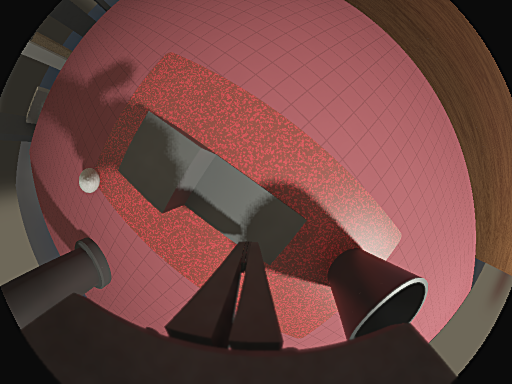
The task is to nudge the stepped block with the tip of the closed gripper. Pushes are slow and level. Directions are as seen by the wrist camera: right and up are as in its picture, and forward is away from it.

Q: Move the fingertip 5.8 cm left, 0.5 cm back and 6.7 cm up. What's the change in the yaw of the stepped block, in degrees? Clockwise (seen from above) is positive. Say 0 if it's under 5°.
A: 0

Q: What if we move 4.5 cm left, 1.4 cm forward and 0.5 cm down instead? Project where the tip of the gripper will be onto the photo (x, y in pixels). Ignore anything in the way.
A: [202, 244]

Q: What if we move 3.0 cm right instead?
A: [284, 245]

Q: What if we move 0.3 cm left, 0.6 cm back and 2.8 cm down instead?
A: [245, 278]

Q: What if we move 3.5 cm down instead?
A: [249, 281]
